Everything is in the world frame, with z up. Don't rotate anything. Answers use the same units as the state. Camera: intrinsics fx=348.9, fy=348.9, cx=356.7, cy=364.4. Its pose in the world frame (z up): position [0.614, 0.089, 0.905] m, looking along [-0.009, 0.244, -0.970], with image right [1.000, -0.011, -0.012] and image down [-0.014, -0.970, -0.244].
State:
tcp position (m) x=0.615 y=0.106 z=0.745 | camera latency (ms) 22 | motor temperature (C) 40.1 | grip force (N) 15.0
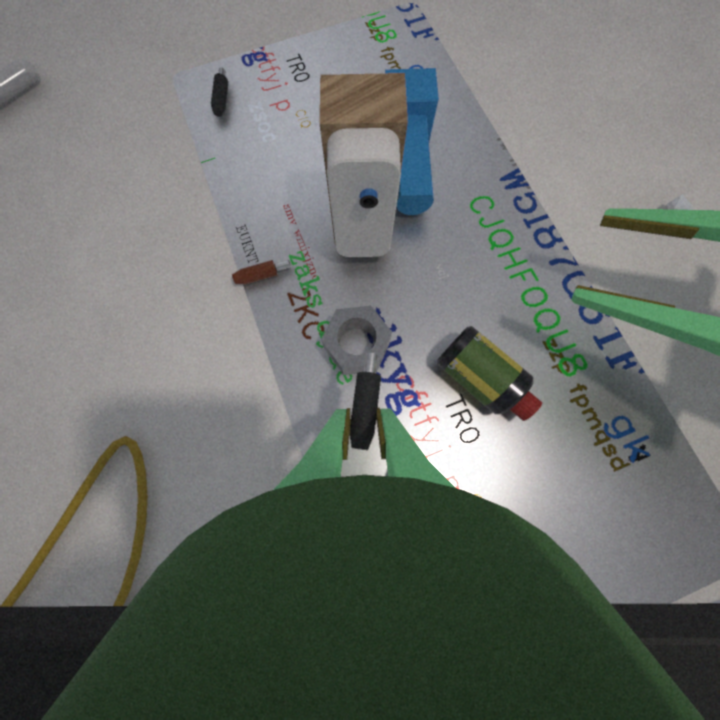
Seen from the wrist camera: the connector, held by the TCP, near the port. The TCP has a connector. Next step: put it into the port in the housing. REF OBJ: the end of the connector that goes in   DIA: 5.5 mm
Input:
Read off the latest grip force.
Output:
15.0 N
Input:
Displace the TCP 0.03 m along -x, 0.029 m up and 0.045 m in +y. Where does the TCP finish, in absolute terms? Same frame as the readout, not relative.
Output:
x=0.585 y=0.151 z=0.774
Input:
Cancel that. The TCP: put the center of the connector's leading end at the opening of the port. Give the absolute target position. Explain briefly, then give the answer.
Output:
Now at x=0.615 y=0.106 z=0.745
Move by x=0.000 y=0.079 z=0.005
x: 0.615 + 0.000 = 0.615
y: 0.106 + 0.079 = 0.185
z: 0.745 + 0.005 = 0.750
Answer: x=0.615 y=0.185 z=0.750
